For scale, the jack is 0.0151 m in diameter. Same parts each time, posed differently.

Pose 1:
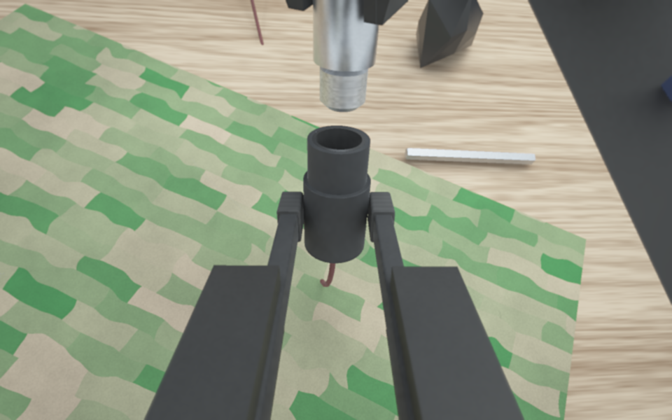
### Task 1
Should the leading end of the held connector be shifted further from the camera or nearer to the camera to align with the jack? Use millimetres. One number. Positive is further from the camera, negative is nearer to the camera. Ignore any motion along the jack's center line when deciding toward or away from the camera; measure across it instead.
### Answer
-3.7

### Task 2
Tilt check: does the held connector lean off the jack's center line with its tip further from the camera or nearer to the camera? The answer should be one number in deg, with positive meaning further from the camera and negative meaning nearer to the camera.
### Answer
3

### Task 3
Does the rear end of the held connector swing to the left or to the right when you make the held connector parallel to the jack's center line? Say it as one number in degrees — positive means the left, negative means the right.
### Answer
0
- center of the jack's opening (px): (338, 138)
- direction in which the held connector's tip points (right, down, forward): [-0.03, 0.77, 0.64]

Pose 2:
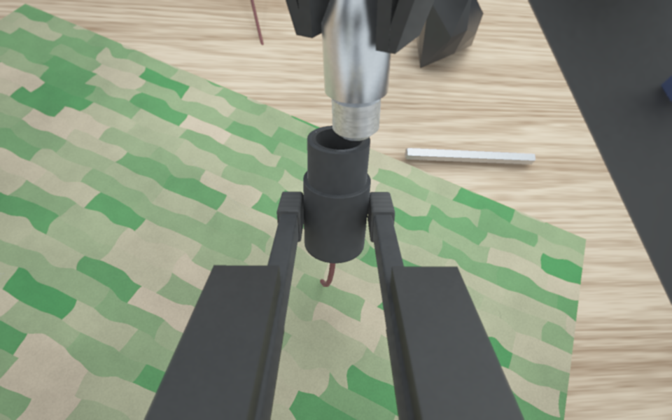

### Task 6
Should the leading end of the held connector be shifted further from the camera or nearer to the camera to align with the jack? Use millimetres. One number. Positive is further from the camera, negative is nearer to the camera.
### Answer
3.1

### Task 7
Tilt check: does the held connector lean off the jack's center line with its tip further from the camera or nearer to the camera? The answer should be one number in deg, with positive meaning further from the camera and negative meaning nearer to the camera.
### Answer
5

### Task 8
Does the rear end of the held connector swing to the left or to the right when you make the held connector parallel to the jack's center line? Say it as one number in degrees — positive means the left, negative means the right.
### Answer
-3
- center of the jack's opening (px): (338, 138)
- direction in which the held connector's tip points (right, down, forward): [0.02, 0.74, 0.67]

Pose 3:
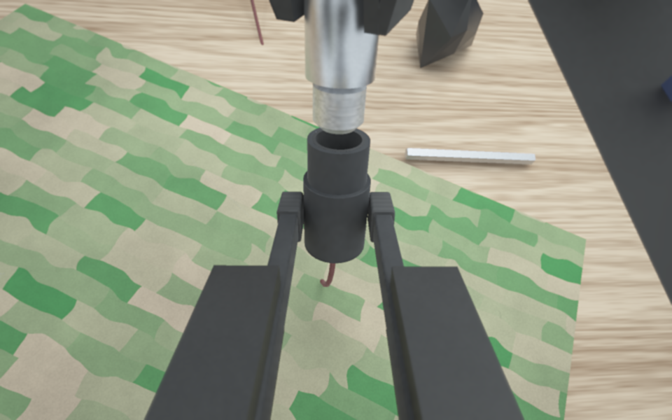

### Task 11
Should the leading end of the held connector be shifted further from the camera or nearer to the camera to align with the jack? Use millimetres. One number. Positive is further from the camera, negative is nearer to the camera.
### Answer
11.8

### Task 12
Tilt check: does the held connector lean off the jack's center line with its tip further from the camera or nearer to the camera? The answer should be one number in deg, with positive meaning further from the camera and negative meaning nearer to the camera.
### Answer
0

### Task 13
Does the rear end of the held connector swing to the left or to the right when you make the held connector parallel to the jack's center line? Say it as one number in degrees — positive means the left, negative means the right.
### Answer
0
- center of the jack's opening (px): (338, 138)
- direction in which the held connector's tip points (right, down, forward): [-0.04, 0.80, 0.60]

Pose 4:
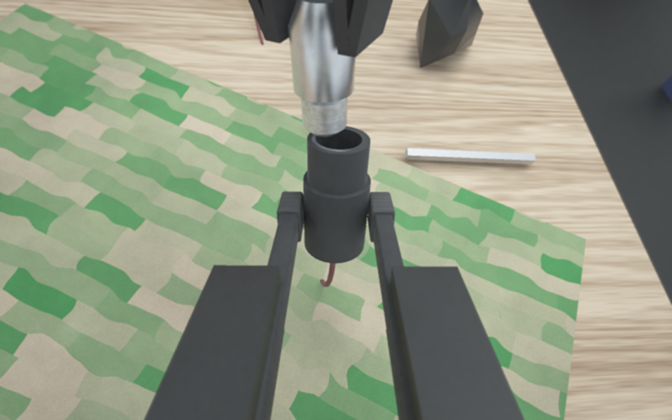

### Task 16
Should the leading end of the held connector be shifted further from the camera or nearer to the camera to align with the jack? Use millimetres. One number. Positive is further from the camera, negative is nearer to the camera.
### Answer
-2.6

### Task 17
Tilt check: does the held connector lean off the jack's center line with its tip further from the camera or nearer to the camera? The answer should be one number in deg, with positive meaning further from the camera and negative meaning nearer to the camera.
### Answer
7

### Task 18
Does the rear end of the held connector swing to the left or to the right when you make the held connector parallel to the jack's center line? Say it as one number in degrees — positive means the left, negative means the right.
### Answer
-2
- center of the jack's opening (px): (338, 138)
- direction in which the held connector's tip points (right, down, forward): [0.00, 0.72, 0.69]

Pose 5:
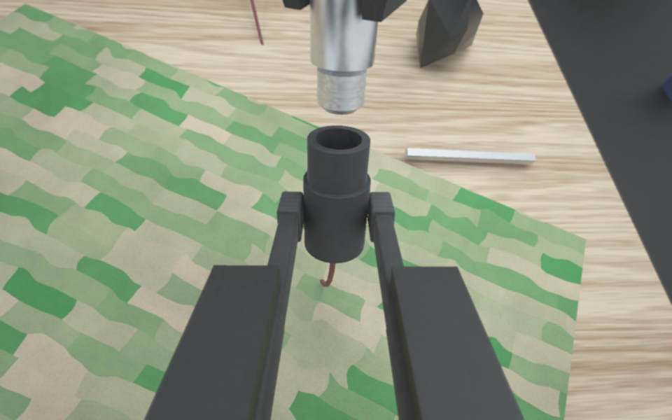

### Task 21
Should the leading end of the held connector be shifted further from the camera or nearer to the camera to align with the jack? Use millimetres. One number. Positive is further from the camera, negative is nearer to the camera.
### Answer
0.0

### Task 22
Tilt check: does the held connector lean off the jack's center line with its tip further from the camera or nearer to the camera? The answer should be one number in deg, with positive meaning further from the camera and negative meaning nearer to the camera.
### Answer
0

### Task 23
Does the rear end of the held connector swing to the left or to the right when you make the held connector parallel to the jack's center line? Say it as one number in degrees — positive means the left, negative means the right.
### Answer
0
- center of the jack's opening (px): (338, 138)
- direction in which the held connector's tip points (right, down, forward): [-0.04, 0.80, 0.60]
